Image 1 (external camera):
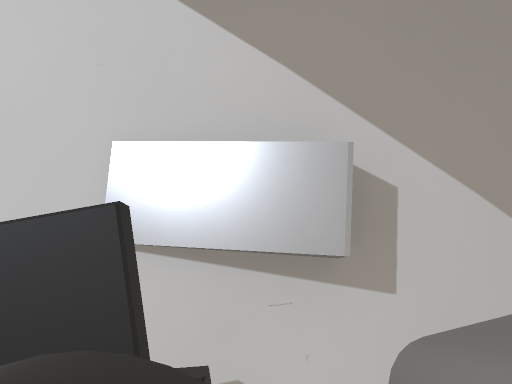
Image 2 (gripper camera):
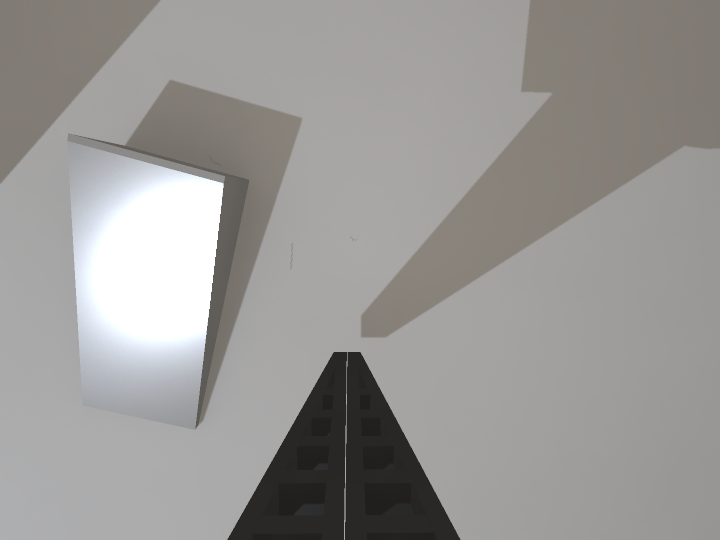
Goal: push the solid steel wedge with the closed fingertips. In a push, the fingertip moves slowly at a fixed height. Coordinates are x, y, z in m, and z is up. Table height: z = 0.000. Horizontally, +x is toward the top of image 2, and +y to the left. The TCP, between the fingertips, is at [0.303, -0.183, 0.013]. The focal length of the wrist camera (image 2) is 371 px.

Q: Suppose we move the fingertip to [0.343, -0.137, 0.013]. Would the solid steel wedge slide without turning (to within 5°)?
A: No.

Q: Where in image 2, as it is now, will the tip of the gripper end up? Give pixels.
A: [201, 248]

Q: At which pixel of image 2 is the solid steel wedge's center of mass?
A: [157, 267]
